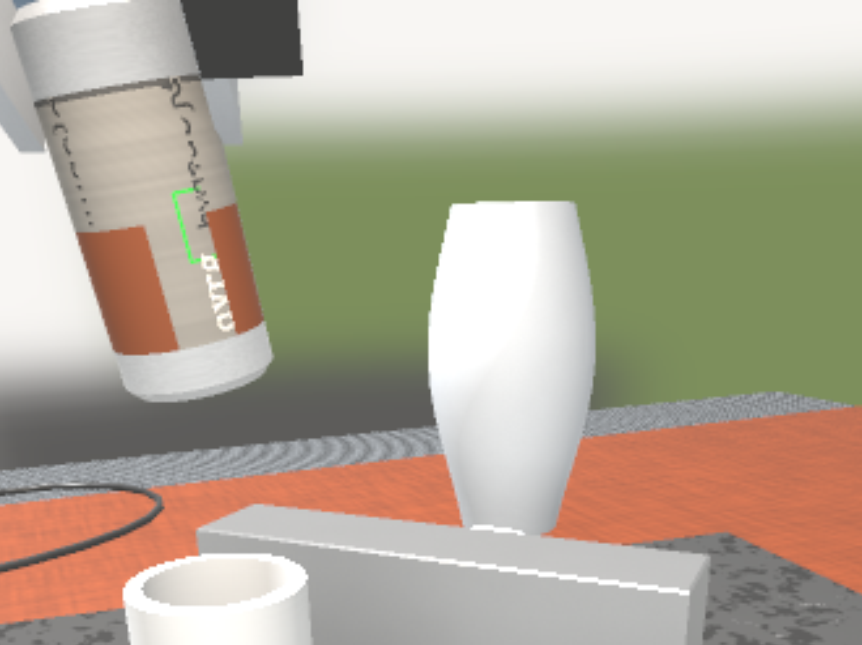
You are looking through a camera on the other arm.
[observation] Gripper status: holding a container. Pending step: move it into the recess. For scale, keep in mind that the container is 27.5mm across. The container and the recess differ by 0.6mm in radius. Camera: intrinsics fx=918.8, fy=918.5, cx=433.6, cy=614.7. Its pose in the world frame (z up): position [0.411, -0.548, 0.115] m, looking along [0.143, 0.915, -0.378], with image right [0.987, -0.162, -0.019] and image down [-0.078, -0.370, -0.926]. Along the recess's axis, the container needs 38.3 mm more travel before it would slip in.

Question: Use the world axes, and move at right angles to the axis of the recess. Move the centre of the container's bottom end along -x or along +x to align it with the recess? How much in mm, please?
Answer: -x, 1 mm
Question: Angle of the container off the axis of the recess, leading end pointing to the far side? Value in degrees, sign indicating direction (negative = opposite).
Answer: 6
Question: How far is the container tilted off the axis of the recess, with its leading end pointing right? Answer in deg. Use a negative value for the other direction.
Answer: 9
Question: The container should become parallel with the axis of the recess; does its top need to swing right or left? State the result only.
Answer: right
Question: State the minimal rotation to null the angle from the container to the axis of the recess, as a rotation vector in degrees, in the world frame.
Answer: [-7, 9, 0]
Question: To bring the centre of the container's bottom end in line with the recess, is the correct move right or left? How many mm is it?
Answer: left, 2 mm
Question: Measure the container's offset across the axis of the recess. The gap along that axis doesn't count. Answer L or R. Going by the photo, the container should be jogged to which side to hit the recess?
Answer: L
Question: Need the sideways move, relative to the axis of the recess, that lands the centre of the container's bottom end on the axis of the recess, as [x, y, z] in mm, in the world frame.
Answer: [-1.4, -3.7, 0.0]
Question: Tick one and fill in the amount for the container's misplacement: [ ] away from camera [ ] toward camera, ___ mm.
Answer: Away from camera, 4 mm
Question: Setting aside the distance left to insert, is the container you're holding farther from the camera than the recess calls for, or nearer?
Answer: Farther
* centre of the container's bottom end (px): (202, 381)
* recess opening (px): (216, 580)
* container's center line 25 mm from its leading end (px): (163, 239)
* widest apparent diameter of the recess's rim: 148 px
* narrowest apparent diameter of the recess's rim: 48 px
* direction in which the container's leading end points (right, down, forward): [0.15, 0.86, 0.50]
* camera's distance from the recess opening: 18.8 cm
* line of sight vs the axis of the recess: 71°
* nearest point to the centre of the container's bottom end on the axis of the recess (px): (193, 384)
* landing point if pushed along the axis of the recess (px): (224, 574)
